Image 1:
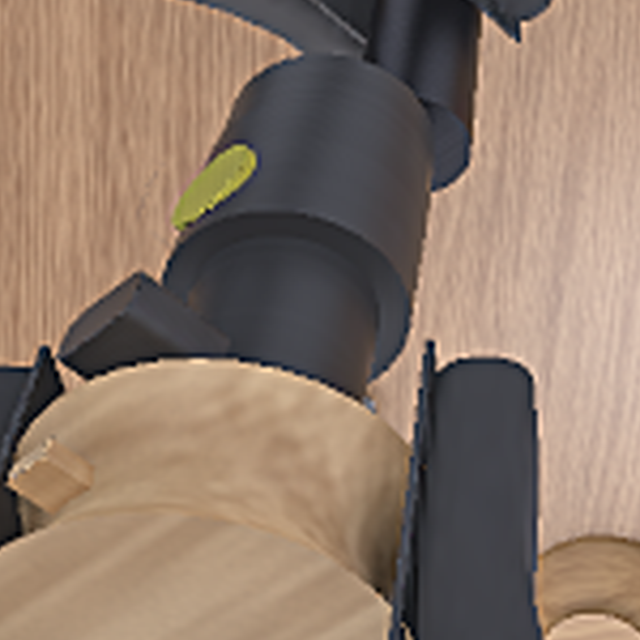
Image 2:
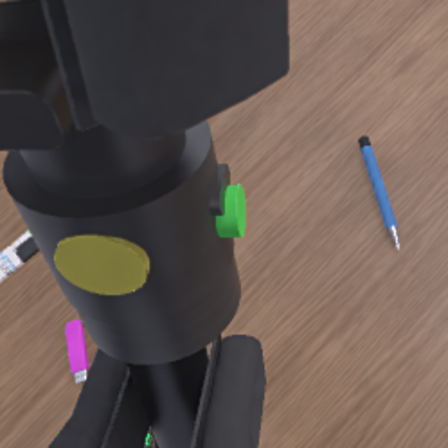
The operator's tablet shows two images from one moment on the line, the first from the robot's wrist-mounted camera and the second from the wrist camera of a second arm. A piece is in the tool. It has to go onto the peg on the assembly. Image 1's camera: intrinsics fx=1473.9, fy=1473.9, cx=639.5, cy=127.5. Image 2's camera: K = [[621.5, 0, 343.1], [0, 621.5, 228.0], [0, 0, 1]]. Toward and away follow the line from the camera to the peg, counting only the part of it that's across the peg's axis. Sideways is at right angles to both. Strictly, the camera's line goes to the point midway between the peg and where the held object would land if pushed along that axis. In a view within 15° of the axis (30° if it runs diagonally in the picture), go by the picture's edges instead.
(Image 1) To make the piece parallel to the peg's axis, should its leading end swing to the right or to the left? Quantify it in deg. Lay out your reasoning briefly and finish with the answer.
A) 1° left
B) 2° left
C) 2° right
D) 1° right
Leading end at [332, 140]
50 mm back along its center line: [227, 521]
If it were straight, that would be at [249, 549]
The difference has a component of 25.4 px to the left
At about 13.81 px/mm, that's 25.4 / 13.81 = 1.8 mm
Its back end leans asin(1.8 / 50) = 2° that way, so its leading end points to the right
Answer: B

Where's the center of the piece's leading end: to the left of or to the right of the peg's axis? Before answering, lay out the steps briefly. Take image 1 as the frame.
Leading end at [332, 140], peg at [410, 147]
Gap along the axis ≈ 0.8 mm
Pushed straight on, it lands at [333, 135]
Its miss has a component of 77.0 px to the left
Scale that way ≈ 9.89 px/mm
Offset = 77.0 / 9.89 = 7.8 mm
Answer: left

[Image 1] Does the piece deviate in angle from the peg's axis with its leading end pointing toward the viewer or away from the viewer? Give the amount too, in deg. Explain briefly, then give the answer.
If it were straight, the piece would be seen about 39° from end-on
It's seen about 35° from end-on
Its back end leans 39 - 35 = 4° toward the viewer, so its leading end points away from the viewer
Answer: away, 4°
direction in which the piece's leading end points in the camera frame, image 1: [-0.02, -0.55, 0.83]
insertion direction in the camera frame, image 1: [-0.04, -0.61, 0.79]
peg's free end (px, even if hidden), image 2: [141, 272]
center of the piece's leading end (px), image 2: [165, 299]
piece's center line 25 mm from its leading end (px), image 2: [113, 157]
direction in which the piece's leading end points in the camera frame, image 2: [0.02, 0.70, 0.71]
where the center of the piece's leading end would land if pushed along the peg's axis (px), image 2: [166, 303]

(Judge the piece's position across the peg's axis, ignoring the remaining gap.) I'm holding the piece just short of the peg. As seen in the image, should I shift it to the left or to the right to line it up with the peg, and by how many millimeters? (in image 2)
To the left, 1.9 mm

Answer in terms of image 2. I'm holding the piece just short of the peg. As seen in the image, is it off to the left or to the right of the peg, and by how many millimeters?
To the right, 1.9 mm
